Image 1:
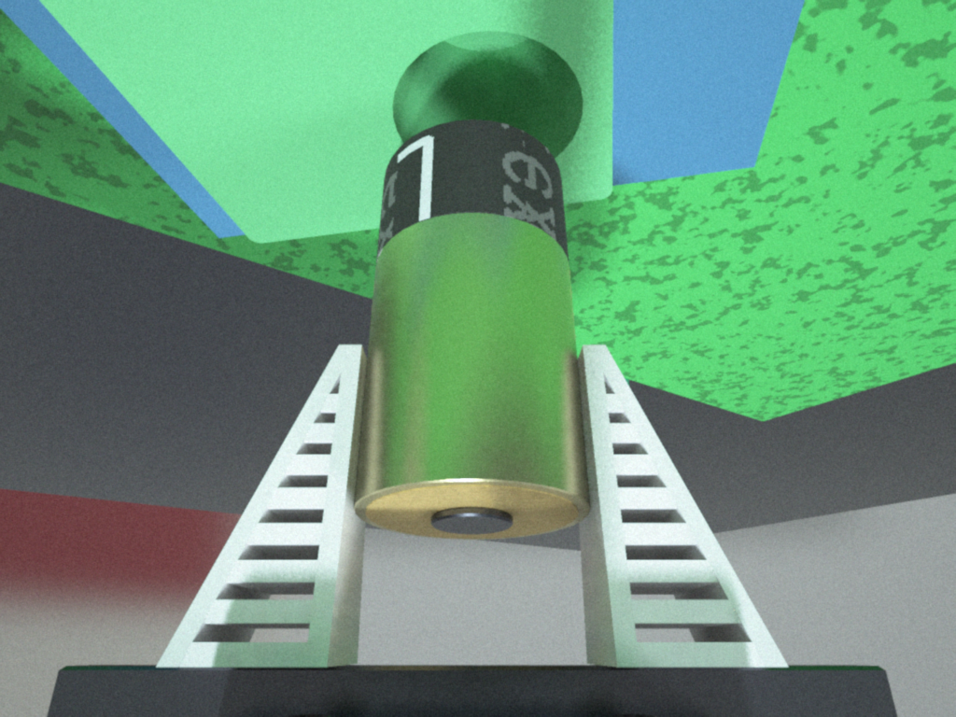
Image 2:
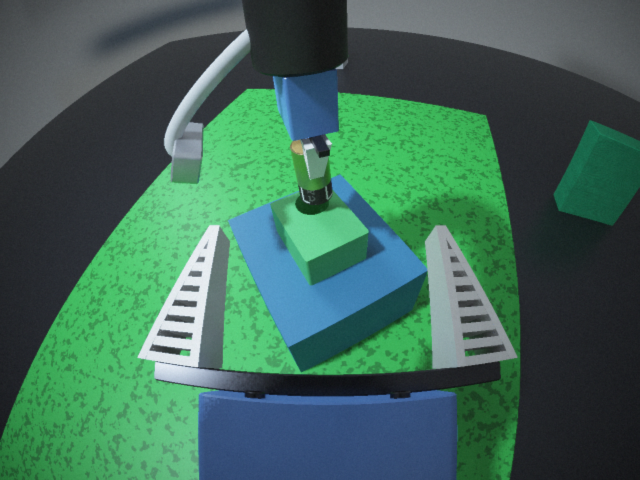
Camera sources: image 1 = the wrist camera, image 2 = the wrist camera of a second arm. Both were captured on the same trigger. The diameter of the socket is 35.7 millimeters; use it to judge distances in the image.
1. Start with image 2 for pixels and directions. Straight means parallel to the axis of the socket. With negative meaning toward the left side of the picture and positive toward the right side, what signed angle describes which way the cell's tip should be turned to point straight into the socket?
-3°
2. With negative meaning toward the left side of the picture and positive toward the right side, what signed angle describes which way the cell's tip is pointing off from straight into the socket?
+3°
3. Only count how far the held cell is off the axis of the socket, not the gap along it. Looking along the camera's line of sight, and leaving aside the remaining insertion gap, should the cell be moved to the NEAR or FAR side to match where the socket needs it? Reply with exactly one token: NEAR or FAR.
FAR
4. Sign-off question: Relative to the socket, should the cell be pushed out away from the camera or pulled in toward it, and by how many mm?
Out away from the camera, 1.7 mm
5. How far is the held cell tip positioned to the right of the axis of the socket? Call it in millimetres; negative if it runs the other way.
5.3
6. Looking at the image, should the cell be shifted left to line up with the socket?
Yes
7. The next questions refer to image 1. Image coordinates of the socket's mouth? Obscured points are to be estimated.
(487, 116)
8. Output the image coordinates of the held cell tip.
(472, 189)
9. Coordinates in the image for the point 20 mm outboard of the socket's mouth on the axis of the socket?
(488, 201)
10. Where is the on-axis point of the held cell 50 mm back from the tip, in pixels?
(472, 442)
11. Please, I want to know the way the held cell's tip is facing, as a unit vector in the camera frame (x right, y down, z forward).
[0.00, -0.88, 0.47]
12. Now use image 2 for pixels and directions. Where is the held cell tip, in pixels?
(316, 193)
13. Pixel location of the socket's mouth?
(312, 202)
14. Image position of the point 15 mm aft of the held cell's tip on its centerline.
(314, 182)
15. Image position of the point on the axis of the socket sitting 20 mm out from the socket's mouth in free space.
(310, 188)
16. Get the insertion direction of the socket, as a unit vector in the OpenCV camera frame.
[0.04, 0.64, 0.76]
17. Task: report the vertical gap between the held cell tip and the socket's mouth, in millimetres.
13.4 mm
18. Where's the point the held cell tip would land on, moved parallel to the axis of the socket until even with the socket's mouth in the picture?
(317, 203)
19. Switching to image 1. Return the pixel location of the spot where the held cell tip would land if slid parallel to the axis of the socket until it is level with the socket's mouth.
(472, 136)
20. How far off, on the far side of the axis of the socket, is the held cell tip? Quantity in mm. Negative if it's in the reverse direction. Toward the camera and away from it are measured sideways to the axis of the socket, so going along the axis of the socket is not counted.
4.8
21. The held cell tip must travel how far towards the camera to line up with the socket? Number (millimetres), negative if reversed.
4.8
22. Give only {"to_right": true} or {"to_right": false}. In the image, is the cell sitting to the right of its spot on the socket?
{"to_right": false}
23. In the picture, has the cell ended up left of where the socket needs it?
Yes
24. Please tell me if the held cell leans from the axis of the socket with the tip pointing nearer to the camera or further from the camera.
further
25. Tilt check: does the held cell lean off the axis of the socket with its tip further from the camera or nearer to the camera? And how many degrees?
further, 3°
